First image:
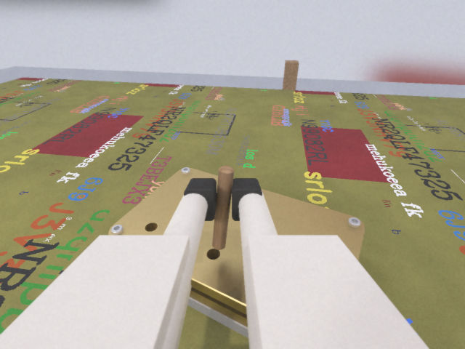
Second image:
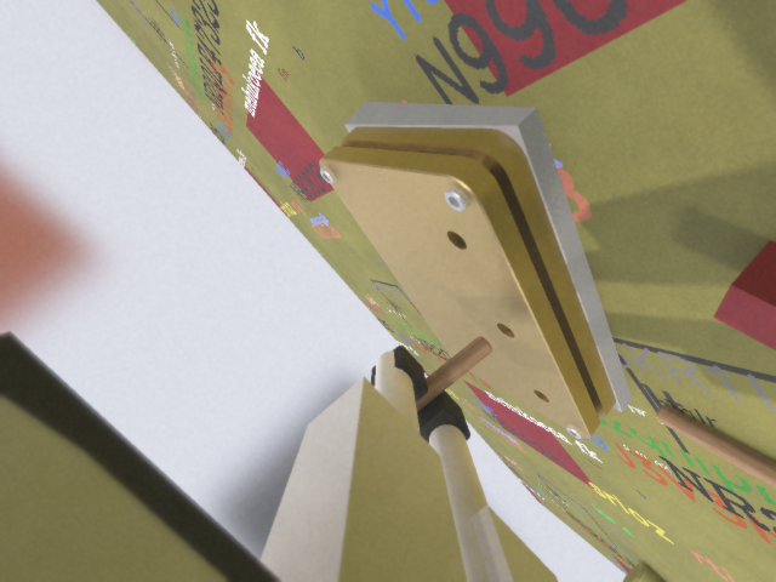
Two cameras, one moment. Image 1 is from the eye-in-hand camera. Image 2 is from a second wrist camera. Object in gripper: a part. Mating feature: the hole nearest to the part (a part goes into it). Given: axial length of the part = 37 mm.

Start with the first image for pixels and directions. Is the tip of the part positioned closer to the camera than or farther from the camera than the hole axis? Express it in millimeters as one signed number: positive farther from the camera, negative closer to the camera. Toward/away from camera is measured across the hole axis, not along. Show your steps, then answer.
The first image: leading end at (218, 246), hole at (213, 253)
The second image: leading end at (487, 342), hole at (505, 330)
Let g be the gap along the axis, d the offset away from the first image's camera, and s the offset to the right in the first image
s ≈ 2.6 mm
In the first image it looks 2.7 mm out along the axis: 0.63 g + 0.77 d - 0.01 s = 2.7
In the second image it looks 6.0 mm out along the axis: 0.94 g + 0.32 d - 0.09 s = 6.0
Solving: g = 7.5 mm, d = -2.6 mm
So: -2.6
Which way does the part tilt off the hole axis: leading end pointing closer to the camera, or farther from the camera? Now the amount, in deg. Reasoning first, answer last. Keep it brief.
If it were straight, the part would be seen about 41° from end-on
It's seen about 50° from end-on
Its rear end leans 50 - 41 = 9° farther from the camera, so its leading end points closer to the camera
So: Closer, 9°
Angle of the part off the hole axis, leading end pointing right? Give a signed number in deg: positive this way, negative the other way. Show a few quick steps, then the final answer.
Leading end at (218, 246)
30 mm back along its center line: (225, 184)
If it were straight, that would be at (214, 191)
The difference has a component of 12.0 px right
At about 2.7 px/mm, that's 12.0 / 2.7 = 4.4 mm
Its rear end leans asin(4.4 / 30) = 8° that way, so its leading end points left
So: -8
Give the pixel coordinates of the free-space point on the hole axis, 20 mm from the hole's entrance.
(210, 221)
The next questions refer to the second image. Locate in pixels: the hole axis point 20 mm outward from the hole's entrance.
(462, 382)
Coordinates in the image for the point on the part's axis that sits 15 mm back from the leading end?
(445, 375)
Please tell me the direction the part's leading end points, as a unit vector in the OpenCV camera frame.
[0.79, -0.61, 0.09]
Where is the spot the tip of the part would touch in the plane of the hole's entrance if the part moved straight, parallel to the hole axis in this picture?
(503, 323)
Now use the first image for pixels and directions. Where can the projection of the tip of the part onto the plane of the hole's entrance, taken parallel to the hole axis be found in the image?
(219, 257)
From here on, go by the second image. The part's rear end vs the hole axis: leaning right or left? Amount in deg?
Left, 10°
